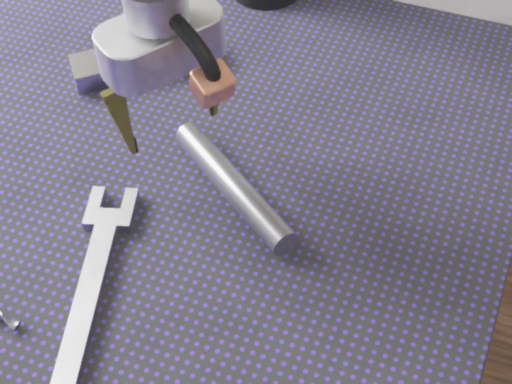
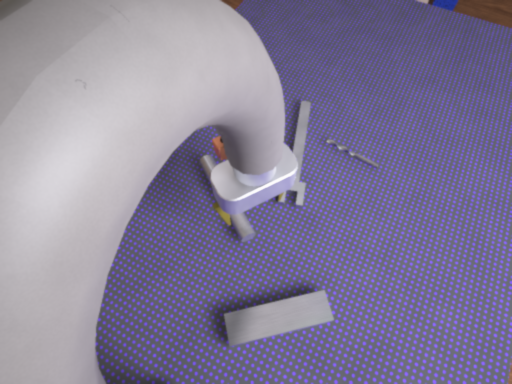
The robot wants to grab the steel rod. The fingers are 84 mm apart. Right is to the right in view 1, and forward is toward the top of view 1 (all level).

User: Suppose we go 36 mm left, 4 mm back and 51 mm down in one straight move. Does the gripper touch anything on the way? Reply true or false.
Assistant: true
